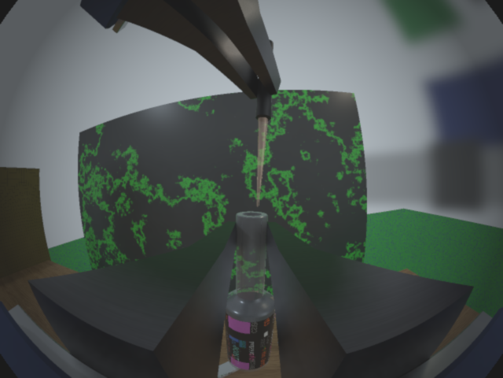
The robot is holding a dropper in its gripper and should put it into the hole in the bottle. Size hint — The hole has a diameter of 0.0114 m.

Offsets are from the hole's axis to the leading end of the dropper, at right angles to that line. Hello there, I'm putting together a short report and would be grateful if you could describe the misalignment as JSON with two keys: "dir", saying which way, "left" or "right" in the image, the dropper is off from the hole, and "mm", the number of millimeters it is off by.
{"dir": "right", "mm": 3}

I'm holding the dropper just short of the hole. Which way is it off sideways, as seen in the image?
Right.

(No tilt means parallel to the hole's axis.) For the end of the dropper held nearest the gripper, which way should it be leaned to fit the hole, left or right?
left

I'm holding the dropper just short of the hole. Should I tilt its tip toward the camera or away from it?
Away from the camera.

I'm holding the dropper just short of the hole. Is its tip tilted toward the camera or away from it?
Toward the camera.
